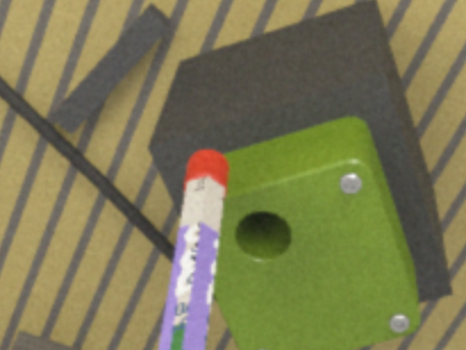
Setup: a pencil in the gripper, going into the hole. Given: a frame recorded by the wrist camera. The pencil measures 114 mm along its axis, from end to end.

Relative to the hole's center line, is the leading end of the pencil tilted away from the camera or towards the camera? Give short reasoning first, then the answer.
If it were straight, the pencil would be seen about 27° from end-on
It's seen about 34° from end-on
Its rear end leans 34 - 27 = 7° away from the camera, so its leading end points towards the camera
So: Towards
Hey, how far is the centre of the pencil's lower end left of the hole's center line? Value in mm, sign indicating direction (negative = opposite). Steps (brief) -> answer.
Leading end at [208, 165], hole at [263, 236]
Gap along the axis ≈ 2.8 mm
Pushed straight in, it lands at [210, 159]
Its miss has a component of 65.7 px left
Scale that way ≈ 4.23 px/mm
Offset = 65.7 / 4.23 = 15.5 mm
So: 15.5
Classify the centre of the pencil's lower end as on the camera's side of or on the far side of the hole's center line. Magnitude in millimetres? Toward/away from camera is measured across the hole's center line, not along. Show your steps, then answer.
Leading end at [208, 165], hole at [263, 236]
Gap along the axis ≈ 2.8 mm
Pushed straight in, it lands at [210, 159]
Its miss has a component of 66.1 px towards the camera
Scale that way ≈ 3.72 px/mm
Offset = 66.1 / 3.72 = 17.8 mm
So: 17.8 mm to the camera's side
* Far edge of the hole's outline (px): [258, 260]
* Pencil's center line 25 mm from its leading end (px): [199, 230]
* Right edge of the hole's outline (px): [290, 241]
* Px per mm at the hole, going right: 4.1
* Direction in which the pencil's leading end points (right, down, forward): [0.00, -0.65, 0.76]
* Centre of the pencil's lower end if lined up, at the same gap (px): [262, 242]
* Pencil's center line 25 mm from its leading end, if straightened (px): [196, 217]
